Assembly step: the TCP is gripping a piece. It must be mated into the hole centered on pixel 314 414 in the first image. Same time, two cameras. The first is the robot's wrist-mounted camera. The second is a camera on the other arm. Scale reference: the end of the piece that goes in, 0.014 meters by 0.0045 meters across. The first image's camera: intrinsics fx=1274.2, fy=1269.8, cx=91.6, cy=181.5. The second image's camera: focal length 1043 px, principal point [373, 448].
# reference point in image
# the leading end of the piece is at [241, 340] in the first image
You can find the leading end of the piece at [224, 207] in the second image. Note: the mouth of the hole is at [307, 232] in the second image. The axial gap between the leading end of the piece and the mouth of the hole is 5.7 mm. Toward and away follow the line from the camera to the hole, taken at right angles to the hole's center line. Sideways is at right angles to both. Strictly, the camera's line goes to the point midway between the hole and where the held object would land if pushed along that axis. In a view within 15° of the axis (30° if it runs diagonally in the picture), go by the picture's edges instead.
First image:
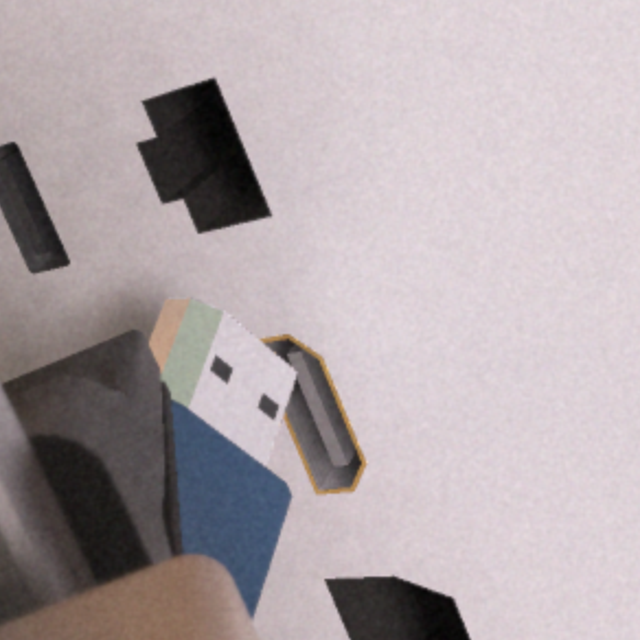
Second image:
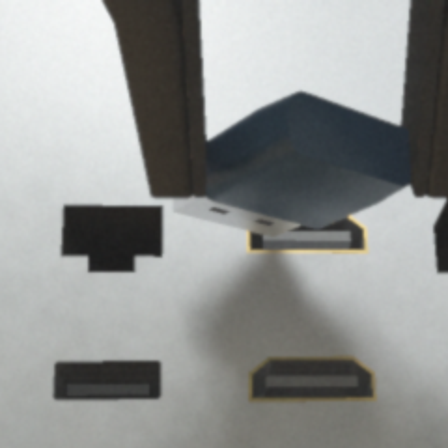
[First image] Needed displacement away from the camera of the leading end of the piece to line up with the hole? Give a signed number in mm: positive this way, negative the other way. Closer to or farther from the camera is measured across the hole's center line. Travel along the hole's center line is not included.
6.0
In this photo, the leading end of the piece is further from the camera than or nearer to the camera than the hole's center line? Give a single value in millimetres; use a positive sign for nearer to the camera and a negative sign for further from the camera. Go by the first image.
6.0
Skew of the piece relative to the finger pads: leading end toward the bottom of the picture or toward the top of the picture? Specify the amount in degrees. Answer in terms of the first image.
up, 31 deg
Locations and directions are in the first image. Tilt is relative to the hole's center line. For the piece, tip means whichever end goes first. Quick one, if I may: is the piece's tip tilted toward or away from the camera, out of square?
Toward
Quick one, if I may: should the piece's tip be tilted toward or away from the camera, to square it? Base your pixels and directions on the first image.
Away
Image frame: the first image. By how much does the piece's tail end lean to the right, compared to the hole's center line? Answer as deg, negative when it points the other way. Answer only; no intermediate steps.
18
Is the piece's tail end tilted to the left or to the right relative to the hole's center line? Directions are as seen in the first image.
right
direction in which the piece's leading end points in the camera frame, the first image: [0.37, -0.83, 0.43]
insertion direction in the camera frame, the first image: [0.50, -0.37, 0.78]
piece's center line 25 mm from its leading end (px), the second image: [347, 143]
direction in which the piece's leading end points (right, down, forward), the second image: [-0.62, 0.08, 0.78]
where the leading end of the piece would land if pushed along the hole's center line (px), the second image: [225, 232]
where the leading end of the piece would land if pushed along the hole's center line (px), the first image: [268, 308]
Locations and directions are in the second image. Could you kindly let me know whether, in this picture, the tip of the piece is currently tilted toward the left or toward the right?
The tip is tilted toward the left.
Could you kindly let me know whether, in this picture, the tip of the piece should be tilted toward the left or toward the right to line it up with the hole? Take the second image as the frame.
The tip should be tilted toward the right.
